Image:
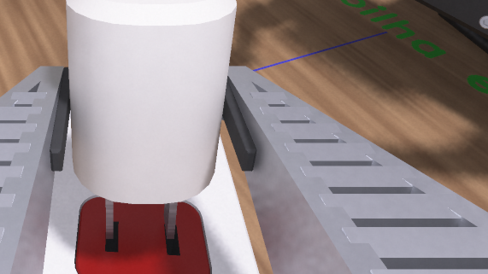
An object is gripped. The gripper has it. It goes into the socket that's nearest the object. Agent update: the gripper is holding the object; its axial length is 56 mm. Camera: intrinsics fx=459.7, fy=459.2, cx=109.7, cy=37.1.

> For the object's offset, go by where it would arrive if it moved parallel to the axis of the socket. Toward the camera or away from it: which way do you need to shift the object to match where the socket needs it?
Toward
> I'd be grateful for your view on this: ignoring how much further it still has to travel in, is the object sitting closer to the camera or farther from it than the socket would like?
farther
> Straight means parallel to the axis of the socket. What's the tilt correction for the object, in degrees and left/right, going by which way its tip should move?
3° left
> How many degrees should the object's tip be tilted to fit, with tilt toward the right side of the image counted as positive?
-3°
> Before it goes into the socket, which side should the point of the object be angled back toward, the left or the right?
It should be angled back toward the left.
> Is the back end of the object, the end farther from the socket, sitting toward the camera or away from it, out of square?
Away from it
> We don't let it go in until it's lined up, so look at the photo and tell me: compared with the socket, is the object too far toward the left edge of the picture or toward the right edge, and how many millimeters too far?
Toward the left edge, 0.9 mm
